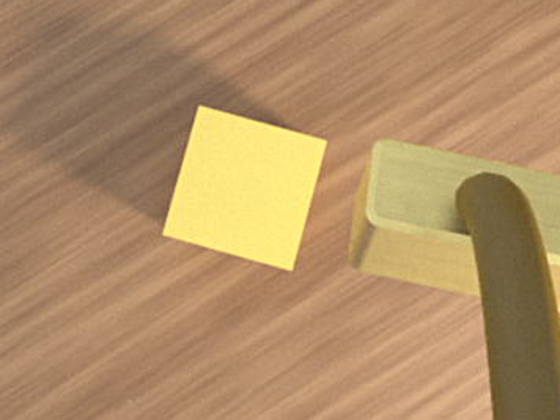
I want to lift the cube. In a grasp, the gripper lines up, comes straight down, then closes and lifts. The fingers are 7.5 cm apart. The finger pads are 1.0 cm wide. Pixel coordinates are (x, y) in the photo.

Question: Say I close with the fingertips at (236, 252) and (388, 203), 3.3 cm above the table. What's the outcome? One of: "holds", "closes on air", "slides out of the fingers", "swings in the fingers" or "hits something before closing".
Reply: hits something before closing
